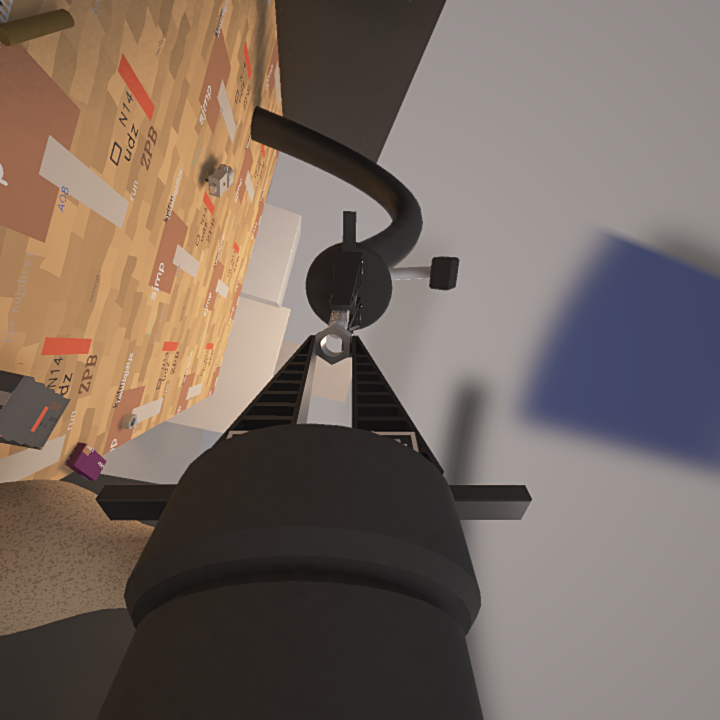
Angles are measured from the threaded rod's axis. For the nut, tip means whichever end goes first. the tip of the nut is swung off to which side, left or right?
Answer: right
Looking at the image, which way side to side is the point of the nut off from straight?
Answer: Right
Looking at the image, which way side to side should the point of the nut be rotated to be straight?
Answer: Left
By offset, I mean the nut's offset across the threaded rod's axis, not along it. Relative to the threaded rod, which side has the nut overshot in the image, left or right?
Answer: Right
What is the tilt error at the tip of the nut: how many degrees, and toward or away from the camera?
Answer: 12° away from the camera
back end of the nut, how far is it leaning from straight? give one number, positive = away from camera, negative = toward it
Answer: -12°
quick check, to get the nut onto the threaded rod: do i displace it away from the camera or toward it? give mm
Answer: toward the camera, 2.4 mm
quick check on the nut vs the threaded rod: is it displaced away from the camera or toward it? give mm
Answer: away from the camera, 2.4 mm
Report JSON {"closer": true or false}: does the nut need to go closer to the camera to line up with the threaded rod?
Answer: {"closer": true}
